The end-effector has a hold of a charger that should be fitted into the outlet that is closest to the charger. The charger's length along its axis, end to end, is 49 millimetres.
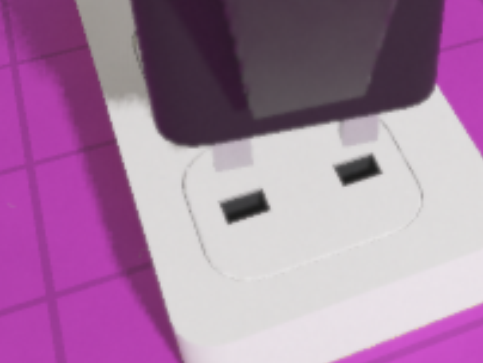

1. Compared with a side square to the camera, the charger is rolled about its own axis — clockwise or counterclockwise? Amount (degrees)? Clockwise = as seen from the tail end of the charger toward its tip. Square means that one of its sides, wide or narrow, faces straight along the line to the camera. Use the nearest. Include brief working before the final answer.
Across its tip, its midline runs from [214, 165] to [374, 134]
Square to the camera, that would run from [213, 153] to [377, 145]
So it's rolled about 11° counterclockwise
Answer: Counterclockwise, 11°
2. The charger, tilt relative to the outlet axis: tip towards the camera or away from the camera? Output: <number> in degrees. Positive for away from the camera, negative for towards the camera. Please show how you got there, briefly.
Tip at [296, 149]
10 mm back along its center line: [295, 110]
If it were straight, that would be at [292, 111]
The difference has a component of 0.4 px away from the camera
At about 4.39 px/mm, that's 0.4 / 4.39 = 0.1 mm
Its tail end leans asin(0.1 / 10) = 1° that way, so its tip points towards the camera
Answer: -1
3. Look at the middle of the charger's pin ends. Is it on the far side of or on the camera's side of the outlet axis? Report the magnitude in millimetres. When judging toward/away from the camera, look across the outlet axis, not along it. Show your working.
Tip at [296, 149], outlet at [302, 187]
Gap along the axis ≈ 13.6 mm
Pushed straight in, it lands at [301, 197]
Its miss has a component of 10.3 px towards the camera
Scale that way ≈ 4.26 px/mm
Offset = 10.3 / 4.26 = 2.4 mm
Answer: Camera's side, 2.4 mm
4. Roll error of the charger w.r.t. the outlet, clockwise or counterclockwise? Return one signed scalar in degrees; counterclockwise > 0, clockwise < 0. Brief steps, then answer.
Across its tip, its midline runs from [214, 165] to [374, 134]
Matched to the outlet, that would run from [216, 172] to [372, 128]
So it's rolled about 6° clockwise
Answer: -6
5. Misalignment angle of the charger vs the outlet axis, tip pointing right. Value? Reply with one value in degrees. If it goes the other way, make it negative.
-2
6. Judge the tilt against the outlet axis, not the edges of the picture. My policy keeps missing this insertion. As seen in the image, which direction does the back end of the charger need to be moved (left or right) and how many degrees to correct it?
Left, 2 degrees
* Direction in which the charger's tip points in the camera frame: [-0.09, 0.71, 0.70]
